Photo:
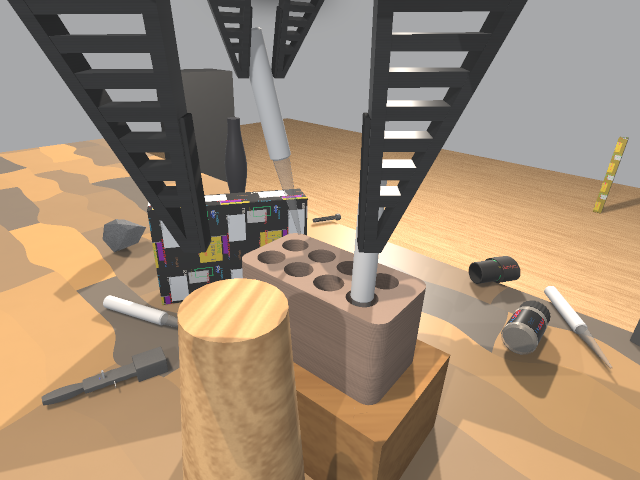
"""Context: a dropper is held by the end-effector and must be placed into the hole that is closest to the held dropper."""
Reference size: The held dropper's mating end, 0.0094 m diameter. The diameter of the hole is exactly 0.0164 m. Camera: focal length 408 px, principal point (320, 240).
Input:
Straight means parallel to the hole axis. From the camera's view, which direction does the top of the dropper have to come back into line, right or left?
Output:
Right
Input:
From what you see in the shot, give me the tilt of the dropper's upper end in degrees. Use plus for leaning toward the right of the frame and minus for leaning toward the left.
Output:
-13°
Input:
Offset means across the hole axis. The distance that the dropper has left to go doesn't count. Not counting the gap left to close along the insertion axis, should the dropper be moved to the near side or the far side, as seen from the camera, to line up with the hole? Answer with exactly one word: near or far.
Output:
far
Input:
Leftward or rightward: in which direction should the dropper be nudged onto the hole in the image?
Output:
Leftward
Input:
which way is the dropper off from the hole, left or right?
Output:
right
